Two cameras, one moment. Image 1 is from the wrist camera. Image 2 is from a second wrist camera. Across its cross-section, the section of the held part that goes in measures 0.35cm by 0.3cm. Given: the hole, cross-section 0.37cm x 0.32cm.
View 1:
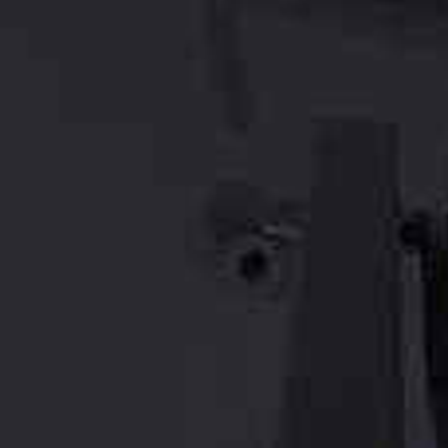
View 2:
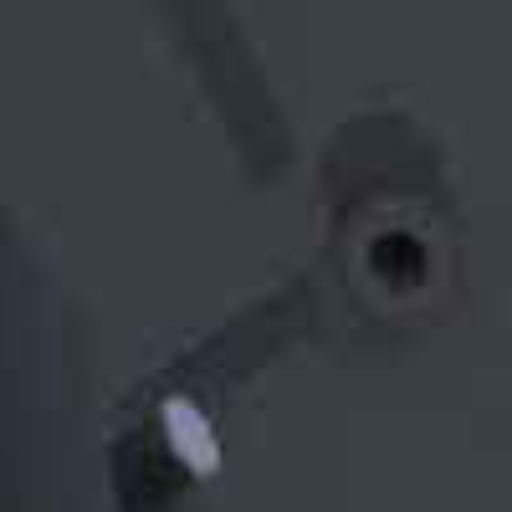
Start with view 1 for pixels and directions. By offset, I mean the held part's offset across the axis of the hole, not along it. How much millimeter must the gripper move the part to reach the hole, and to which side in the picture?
3 mm to the left

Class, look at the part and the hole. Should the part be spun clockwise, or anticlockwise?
clockwise

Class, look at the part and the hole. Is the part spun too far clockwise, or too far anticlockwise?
anticlockwise

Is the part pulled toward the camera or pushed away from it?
pulled

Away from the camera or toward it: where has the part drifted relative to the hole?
Toward it

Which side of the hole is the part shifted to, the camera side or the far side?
The camera side, 6 mm.

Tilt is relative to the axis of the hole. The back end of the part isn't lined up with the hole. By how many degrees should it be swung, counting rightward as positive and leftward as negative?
-14.1°

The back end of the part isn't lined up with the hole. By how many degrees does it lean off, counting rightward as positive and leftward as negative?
+14.1°

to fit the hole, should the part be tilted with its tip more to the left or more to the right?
right

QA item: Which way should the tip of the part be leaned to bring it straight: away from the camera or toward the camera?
The tip should be leaned 14.7° toward the camera.

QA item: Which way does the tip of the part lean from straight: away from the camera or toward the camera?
The tip leans 14.7° away from the camera.
